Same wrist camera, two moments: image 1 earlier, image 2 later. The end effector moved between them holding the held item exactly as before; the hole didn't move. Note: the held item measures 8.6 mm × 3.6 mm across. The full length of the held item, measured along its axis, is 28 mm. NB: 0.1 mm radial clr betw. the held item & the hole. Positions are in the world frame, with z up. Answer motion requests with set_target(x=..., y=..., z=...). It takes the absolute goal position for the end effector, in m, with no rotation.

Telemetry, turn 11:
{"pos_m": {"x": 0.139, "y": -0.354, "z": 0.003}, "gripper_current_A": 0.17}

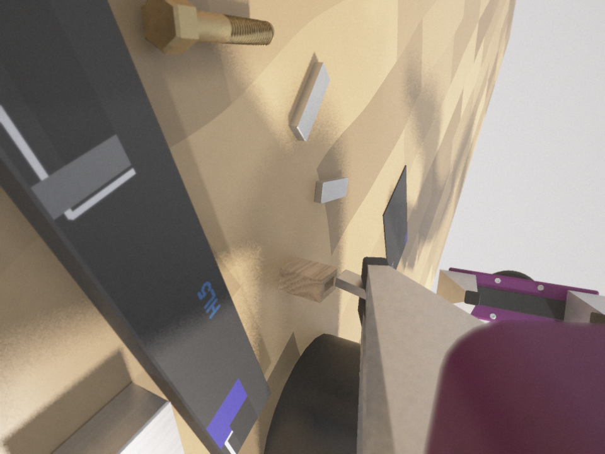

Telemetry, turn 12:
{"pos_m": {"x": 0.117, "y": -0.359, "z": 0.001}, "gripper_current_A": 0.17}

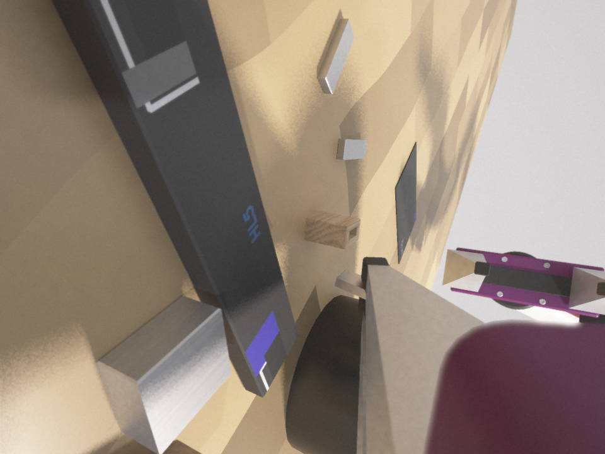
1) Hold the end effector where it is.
set_target(x=0.117, y=-0.359, z=0.001)

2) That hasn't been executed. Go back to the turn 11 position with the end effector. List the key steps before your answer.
Now at {"x": 0.117, "y": -0.359, "z": 0.001}
Move by {"x": 0.022, "y": 0.005, "z": 0.002}
x: 0.117 + 0.022 = 0.139
y: -0.359 + 0.005 = -0.354
z: 0.001 + 0.002 = 0.003
Answer: set_target(x=0.139, y=-0.354, z=0.003)
